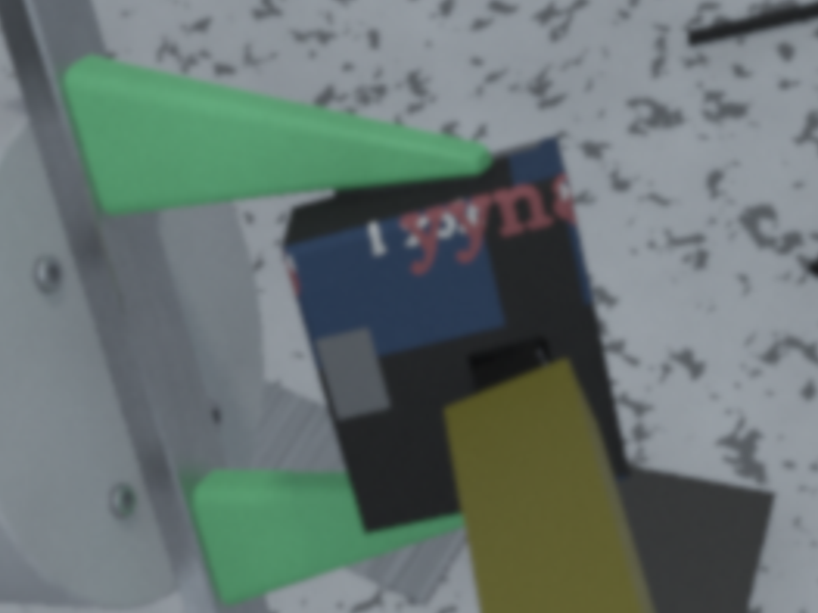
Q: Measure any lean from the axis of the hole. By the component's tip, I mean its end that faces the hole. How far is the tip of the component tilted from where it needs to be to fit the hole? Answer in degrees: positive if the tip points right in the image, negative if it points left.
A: -4°
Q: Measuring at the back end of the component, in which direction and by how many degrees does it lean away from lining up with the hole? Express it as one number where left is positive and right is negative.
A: -4°
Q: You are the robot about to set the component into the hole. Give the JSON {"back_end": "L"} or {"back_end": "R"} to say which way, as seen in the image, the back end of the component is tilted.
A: {"back_end": "R"}
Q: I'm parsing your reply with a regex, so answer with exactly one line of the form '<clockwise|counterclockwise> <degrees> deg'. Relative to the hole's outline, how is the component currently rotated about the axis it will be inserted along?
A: counterclockwise 10 deg
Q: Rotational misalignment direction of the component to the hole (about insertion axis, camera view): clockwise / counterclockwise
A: counterclockwise
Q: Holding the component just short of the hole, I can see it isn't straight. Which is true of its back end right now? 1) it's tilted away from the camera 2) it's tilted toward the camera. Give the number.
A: 1
